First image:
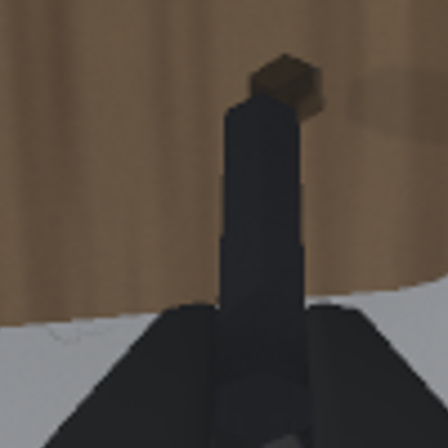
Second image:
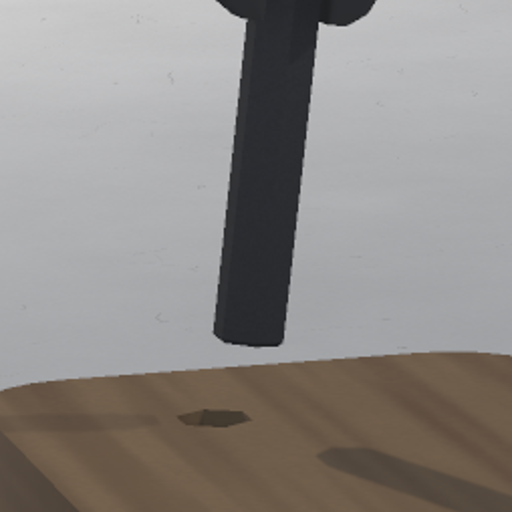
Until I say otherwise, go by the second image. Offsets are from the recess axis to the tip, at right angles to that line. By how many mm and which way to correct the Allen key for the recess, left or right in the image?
3.2 mm left
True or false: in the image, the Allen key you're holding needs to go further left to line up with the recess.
True
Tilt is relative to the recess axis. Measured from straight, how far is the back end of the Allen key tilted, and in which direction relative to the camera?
4°, away from the camera
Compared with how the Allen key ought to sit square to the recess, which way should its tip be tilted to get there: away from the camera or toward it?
Away from the camera
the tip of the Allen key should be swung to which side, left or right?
right
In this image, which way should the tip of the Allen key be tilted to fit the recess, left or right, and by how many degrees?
Right, 7 degrees
